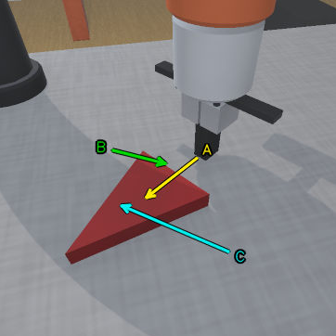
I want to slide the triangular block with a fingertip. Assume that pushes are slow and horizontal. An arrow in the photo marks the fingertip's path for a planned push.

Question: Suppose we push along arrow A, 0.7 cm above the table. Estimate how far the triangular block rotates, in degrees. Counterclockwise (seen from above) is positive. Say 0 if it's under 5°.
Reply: 0
